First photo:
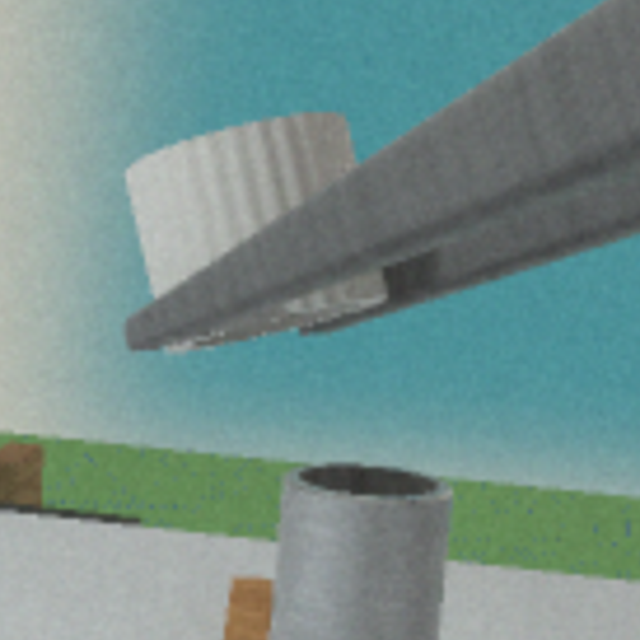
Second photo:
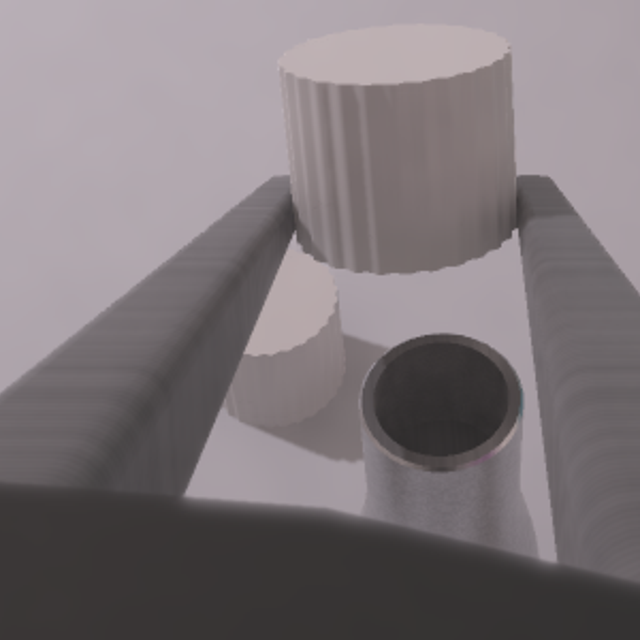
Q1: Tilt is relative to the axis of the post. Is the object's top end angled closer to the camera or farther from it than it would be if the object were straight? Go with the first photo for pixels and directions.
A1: It's angled farther from the camera.
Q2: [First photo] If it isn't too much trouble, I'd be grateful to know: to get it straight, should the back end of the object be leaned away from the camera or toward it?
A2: Toward
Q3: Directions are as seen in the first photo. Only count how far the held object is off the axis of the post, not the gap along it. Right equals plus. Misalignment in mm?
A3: -13 mm
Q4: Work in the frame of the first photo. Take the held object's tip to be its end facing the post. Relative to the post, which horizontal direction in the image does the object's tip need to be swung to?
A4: Left
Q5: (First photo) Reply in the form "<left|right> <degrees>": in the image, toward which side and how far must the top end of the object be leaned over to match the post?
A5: right 17.8
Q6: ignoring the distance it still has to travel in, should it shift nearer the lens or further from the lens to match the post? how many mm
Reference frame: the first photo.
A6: nearer the lens, 5 mm
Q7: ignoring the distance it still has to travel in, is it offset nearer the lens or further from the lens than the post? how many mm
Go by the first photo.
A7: further from the lens, 5 mm
